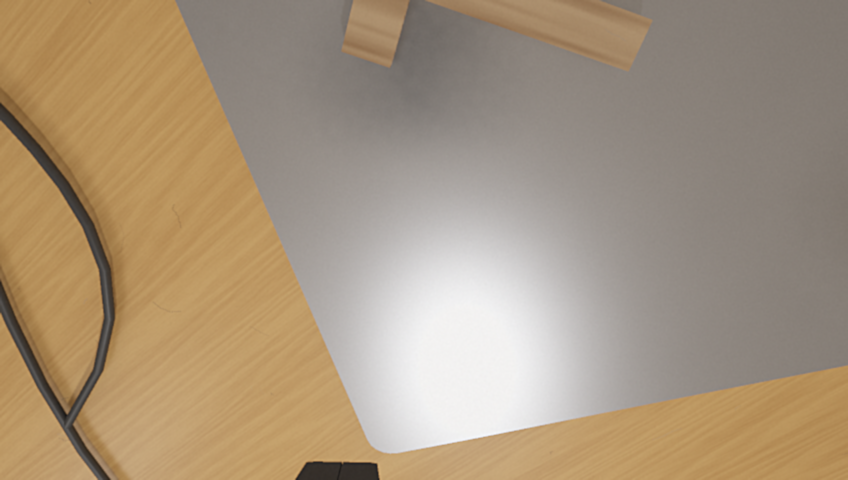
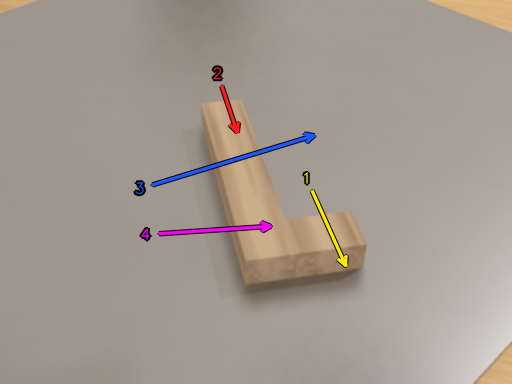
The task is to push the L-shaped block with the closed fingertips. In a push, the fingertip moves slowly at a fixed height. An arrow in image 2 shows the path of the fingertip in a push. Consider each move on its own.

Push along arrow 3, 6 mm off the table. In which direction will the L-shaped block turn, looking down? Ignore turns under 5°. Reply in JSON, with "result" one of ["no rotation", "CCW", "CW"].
{"result": "CW"}

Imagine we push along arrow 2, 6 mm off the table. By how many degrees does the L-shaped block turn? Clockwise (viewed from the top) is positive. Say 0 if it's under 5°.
0

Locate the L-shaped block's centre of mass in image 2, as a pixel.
(257, 192)
